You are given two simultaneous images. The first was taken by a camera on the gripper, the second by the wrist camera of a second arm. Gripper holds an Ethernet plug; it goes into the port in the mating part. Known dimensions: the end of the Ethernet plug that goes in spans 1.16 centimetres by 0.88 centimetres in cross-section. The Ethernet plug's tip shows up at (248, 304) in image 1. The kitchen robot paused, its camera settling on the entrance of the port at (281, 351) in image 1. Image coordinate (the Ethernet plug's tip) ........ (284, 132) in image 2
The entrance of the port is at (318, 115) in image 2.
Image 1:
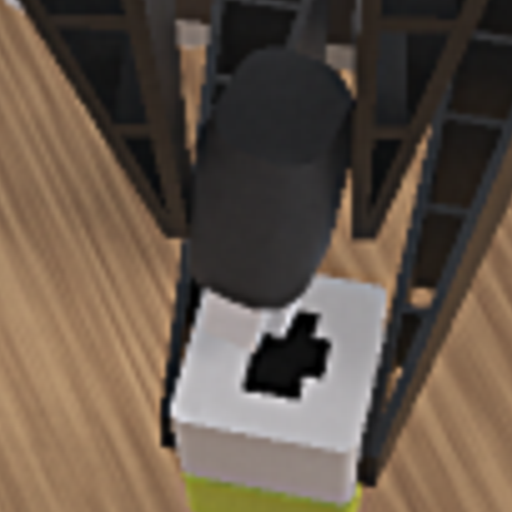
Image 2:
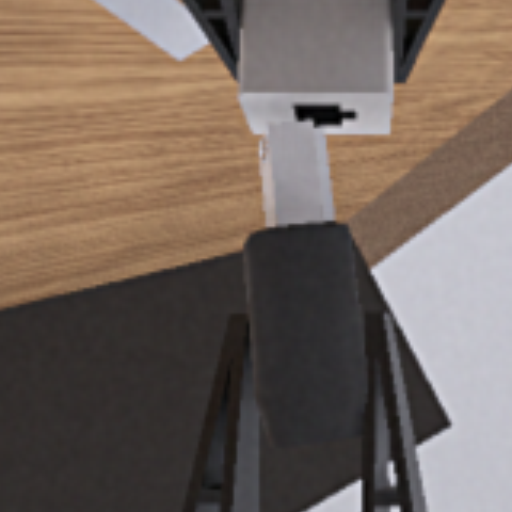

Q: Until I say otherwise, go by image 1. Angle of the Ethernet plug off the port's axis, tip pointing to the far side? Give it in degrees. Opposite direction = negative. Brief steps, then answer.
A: Tip at (248, 304)
30 mm back along its center line: (271, 174)
If it were straight, that would be at (236, 165)
The difference has a component of 10.0 px to the near side
At about 7.81 px/mm, that's 10.0 / 7.81 = 1.3 mm
Its back end leans asin(1.3 / 30) = 2° that way, so its tip points to the far side
=> 2
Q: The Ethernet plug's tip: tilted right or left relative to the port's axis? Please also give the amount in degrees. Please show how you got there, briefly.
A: Tip at (248, 304)
30 mm back along its center line: (271, 174)
If it were straight, that would be at (236, 165)
The difference has a component of 33.9 px right
At about 9.59 px/mm, that's 33.9 / 9.59 = 3.5 mm
Its back end leans asin(3.5 / 30) = 7° that way, so its tip points left
=> 7° left
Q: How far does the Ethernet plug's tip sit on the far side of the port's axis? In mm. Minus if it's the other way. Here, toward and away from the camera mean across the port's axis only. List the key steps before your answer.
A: Image 1: tip at (248, 304), port at (281, 351)
Image 2: tip at (284, 132), port at (318, 115)
Let g be the gap along the axis, d the offset away from image 1's camera, and s the offset to the right in image 1
s ≈ -3.5 mm
In image 1 it looks 5.9 mm out along the axis: 0.46 g + 0.89 d + 0.02 s = 5.9
In image 2 it looks 2.5 mm out along the axis: 0.96 g - 0.26 d - 0.09 s = 2.5
Solving: g = 3.6 mm, d = 4.9 mm
=> 4.9
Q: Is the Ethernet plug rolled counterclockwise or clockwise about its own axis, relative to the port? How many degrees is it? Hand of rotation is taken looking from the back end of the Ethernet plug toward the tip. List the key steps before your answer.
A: Across its tip, its midline runs from (215, 289) to (281, 319)
Matched to the port, that would run from (213, 295) to (284, 313)
So it's rolled about 12° clockwise
=> 12° clockwise
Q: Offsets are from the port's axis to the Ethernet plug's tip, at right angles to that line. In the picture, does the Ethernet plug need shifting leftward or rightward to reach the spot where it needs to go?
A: It needs shifting rightward.
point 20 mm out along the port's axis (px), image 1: (276, 268)
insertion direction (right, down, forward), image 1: [-0.01, 0.56, 0.83]
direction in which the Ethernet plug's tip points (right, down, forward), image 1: [-0.13, 0.53, 0.84]
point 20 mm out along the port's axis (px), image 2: (316, 247)
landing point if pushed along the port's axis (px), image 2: (285, 108)
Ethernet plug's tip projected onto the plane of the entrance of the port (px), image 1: (249, 318)
